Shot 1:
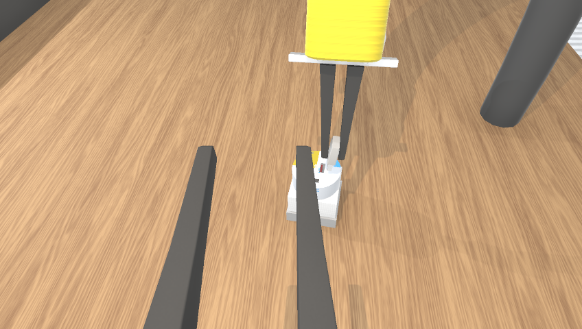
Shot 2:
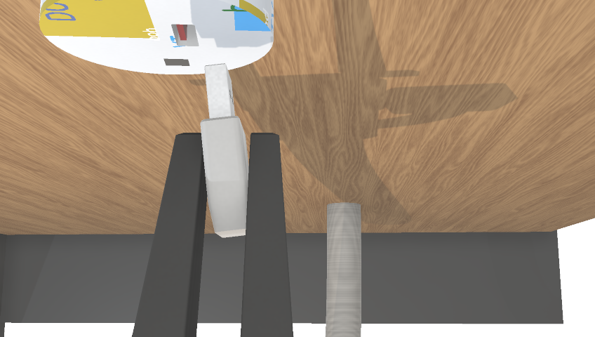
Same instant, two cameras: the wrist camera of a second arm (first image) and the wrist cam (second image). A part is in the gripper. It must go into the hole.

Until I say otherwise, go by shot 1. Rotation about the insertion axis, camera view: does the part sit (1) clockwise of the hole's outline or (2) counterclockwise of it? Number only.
2
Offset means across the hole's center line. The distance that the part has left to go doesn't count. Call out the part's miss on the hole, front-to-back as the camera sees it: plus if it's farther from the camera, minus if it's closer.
-3.3 mm
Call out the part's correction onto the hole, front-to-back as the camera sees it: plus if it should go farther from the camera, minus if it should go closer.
+3.3 mm
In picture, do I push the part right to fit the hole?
No
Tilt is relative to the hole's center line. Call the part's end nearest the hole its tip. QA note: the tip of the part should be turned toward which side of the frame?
Right
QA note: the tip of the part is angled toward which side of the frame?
Left
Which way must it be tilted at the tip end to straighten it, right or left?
right
